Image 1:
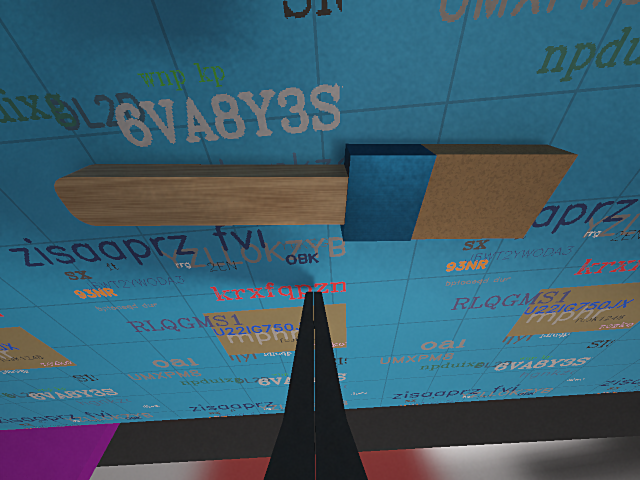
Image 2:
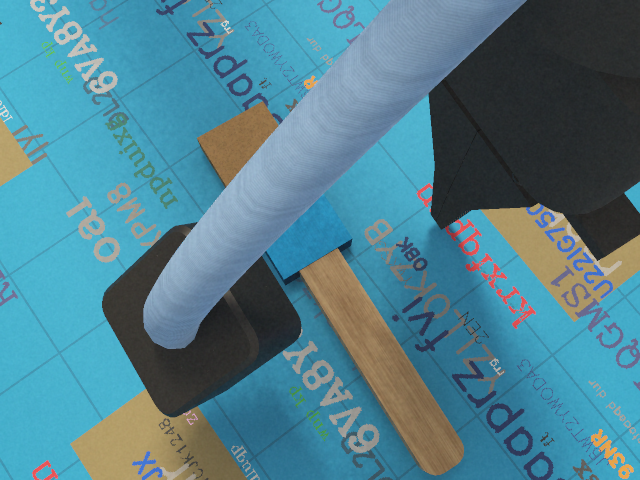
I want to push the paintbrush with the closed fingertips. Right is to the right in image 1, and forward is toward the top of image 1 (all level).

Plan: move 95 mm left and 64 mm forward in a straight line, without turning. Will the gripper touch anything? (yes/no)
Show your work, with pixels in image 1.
Path of the gripper's tip: (313, 295) to (15, 171)
Height above the table: 7 mm to 7 mm
After 74 mm, a finger hits the paintbrush at (150, 224).
Answer: yes
